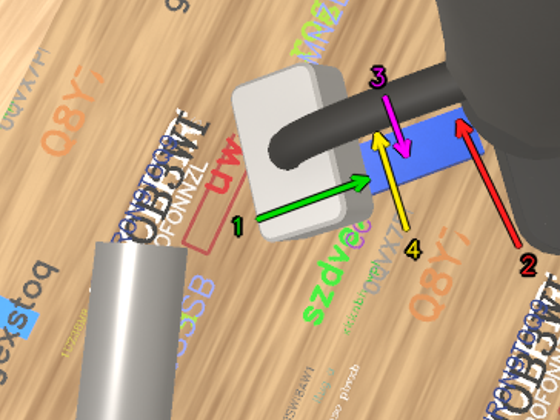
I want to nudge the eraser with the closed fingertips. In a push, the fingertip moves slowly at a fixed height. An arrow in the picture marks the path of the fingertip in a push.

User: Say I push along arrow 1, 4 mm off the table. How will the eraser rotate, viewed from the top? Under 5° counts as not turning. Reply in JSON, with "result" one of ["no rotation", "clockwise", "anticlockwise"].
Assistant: {"result": "no rotation"}
